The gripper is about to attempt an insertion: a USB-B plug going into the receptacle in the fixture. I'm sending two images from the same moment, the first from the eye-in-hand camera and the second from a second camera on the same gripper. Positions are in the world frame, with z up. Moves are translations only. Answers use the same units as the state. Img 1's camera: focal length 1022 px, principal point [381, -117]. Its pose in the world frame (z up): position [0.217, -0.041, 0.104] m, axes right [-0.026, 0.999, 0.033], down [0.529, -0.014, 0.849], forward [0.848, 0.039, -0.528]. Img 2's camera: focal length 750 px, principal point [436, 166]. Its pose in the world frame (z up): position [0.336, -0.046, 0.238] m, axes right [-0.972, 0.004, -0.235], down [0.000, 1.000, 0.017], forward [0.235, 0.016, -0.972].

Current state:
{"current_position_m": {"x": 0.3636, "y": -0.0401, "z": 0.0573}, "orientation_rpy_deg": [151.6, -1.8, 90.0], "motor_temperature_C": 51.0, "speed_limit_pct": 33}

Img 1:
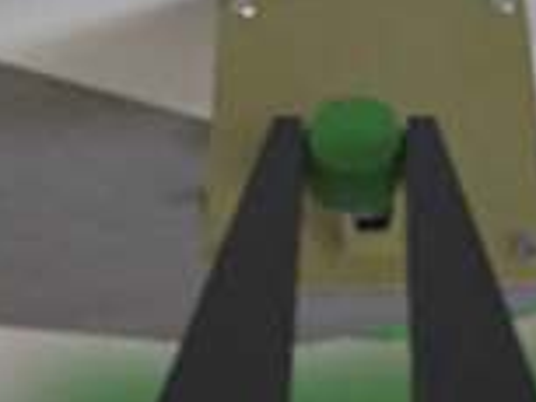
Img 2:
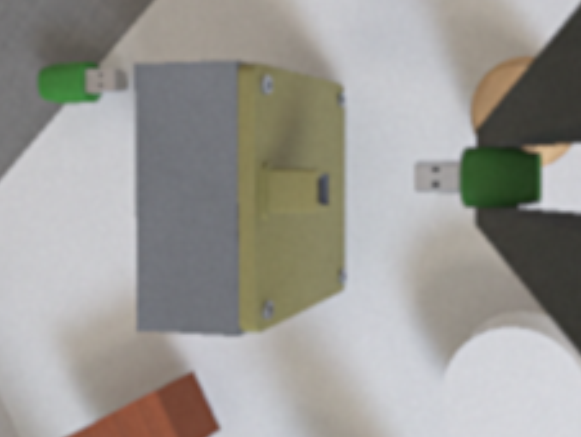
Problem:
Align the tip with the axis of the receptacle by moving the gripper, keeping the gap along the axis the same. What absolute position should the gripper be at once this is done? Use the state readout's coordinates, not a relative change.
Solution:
{"x": 0.3636, "y": -0.0365, "z": 0.0537}
